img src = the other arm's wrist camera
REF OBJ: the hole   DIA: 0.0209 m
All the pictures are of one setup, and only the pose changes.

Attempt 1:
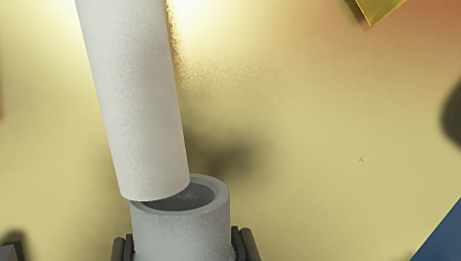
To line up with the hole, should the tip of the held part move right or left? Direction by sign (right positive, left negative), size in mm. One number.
6.7

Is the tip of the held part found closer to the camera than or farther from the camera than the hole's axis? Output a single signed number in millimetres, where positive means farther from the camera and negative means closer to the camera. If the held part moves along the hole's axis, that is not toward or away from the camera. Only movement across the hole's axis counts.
2.0

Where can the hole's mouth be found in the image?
(178, 192)

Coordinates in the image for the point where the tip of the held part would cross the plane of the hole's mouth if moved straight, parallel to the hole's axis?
(155, 191)

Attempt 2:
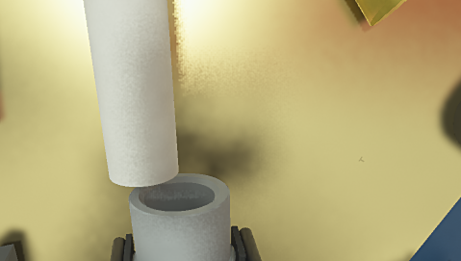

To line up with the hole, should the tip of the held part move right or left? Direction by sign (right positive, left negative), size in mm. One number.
9.7

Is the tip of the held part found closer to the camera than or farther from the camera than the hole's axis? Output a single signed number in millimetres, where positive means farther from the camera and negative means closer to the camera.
6.2

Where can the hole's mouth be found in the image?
(178, 192)

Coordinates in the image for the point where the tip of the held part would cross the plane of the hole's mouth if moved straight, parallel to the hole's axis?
(145, 187)

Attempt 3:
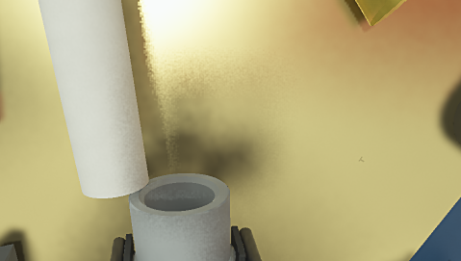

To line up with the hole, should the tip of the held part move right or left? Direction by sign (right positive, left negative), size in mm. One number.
18.5

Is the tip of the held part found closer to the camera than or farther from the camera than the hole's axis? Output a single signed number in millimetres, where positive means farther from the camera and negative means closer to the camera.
9.0

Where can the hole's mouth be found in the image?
(178, 192)

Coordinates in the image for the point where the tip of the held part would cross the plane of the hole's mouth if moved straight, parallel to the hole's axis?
(115, 187)

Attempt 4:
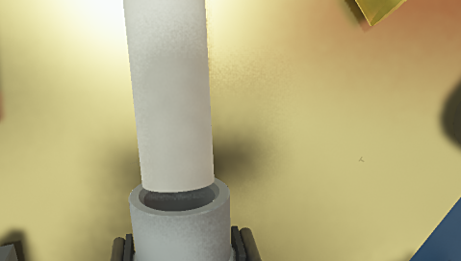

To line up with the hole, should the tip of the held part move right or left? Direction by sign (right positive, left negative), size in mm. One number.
0.0

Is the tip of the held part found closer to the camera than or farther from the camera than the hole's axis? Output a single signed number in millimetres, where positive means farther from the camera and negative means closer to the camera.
-0.1

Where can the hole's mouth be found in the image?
(178, 192)

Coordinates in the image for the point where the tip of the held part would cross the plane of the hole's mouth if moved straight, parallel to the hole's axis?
(178, 192)

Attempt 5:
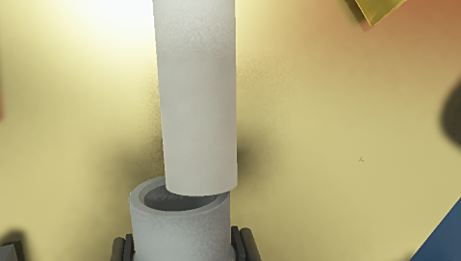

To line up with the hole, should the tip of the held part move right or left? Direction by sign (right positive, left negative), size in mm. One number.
-6.7

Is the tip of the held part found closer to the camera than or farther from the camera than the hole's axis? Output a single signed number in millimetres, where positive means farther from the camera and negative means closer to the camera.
1.4

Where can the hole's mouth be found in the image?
(178, 192)

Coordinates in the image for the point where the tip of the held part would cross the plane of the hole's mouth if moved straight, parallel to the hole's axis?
(201, 189)
